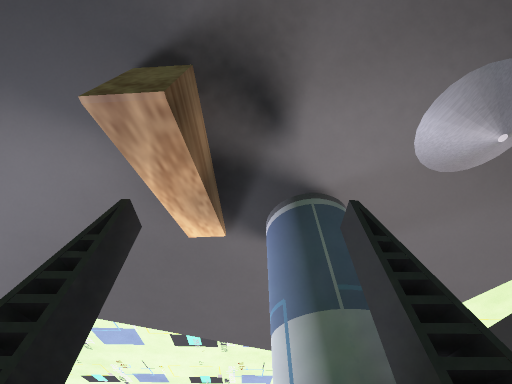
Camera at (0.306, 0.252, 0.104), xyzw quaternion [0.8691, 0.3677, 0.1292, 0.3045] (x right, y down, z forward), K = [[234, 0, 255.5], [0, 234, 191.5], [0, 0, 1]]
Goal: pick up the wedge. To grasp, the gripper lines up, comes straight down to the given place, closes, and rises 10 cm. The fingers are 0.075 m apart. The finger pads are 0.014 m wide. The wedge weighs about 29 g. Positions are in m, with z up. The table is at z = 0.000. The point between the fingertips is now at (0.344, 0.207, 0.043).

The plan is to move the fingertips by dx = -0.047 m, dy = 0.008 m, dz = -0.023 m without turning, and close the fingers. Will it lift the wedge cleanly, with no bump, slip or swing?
Yes.

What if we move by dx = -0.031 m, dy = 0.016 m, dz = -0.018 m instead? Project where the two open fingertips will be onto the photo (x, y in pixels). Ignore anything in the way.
(94, 102) and (321, 103)

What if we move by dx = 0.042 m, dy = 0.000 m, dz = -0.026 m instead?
(229, 220) and (371, 221)
